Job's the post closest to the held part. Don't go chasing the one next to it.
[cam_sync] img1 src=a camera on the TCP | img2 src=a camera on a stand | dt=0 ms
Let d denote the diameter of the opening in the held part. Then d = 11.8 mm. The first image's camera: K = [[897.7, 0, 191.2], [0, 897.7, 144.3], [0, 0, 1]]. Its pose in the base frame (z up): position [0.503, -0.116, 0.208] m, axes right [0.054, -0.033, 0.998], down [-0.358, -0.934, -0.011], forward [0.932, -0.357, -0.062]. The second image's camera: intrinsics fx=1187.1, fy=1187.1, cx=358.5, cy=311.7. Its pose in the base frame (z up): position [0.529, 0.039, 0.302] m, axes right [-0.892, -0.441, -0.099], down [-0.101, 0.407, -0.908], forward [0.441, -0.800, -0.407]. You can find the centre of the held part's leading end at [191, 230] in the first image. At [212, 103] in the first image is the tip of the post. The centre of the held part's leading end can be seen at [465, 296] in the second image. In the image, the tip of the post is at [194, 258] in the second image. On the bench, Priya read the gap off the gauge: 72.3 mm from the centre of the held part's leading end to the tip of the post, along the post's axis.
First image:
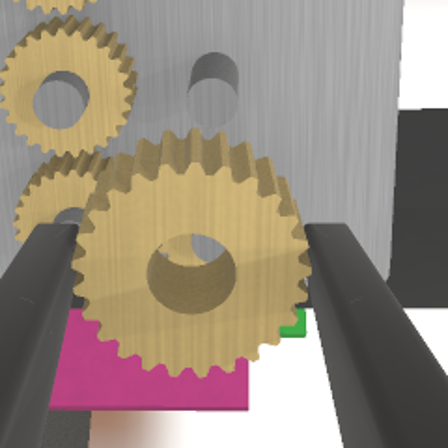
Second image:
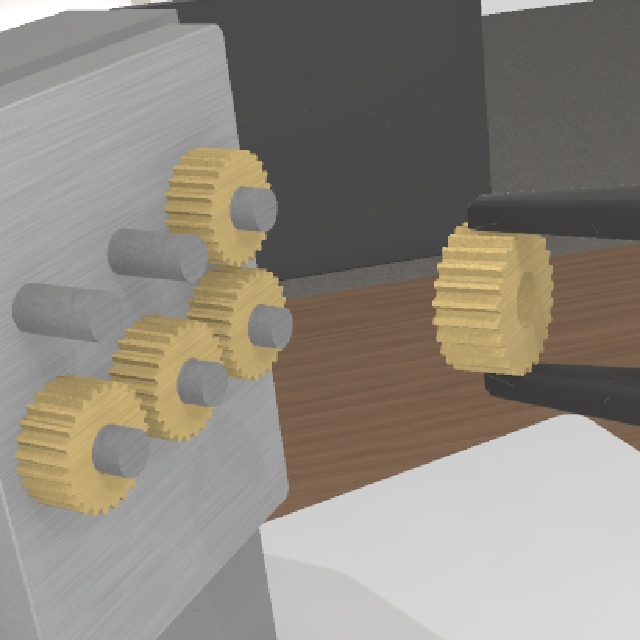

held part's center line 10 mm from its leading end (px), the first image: [191, 260]
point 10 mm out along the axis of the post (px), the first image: [210, 117]
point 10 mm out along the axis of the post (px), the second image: [228, 262]
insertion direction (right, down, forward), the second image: [-0.89, -0.10, 0.44]
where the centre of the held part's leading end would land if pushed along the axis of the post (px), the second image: [184, 267]
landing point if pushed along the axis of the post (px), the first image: [209, 83]

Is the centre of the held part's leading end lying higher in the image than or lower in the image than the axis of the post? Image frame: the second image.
lower

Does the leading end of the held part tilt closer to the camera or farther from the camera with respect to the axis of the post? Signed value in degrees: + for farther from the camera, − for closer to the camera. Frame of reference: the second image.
3

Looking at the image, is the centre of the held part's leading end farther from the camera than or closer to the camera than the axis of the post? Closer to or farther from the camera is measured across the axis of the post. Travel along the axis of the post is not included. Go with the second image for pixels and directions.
closer

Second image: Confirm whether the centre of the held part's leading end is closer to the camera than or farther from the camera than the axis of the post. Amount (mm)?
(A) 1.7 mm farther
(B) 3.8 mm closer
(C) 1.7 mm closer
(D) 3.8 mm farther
B
